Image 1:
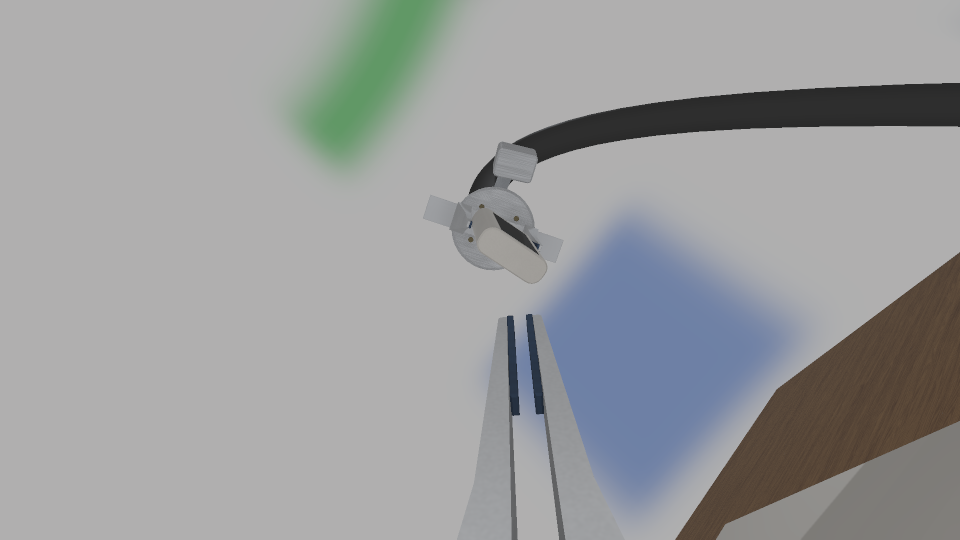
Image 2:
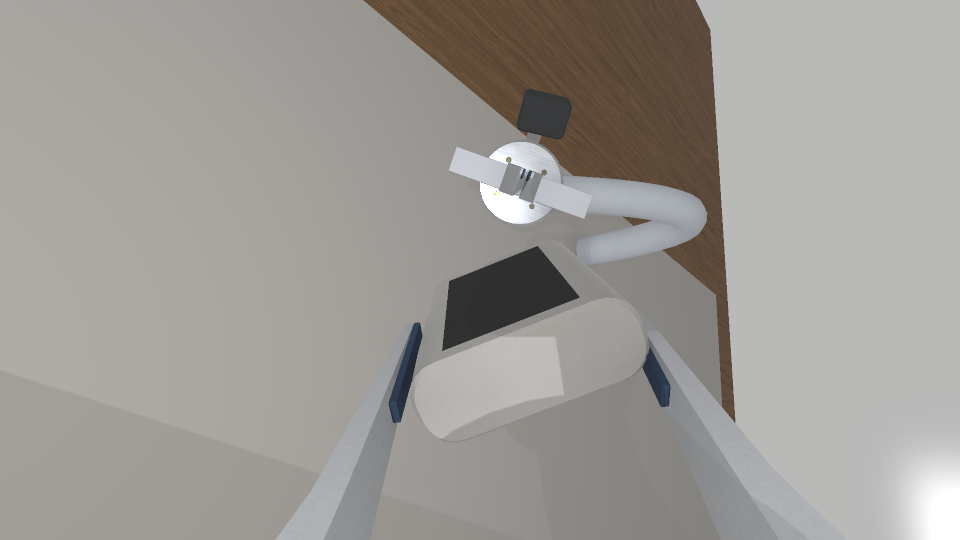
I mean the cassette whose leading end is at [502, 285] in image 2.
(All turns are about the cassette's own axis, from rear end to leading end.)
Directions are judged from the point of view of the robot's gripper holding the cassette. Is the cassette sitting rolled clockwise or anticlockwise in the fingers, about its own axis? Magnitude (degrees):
16 deg anticlockwise

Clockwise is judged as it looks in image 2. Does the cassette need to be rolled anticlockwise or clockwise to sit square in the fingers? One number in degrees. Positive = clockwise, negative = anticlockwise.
16

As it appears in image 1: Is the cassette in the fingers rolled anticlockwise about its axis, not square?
no

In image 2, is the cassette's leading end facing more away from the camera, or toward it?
away

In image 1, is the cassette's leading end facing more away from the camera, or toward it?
toward
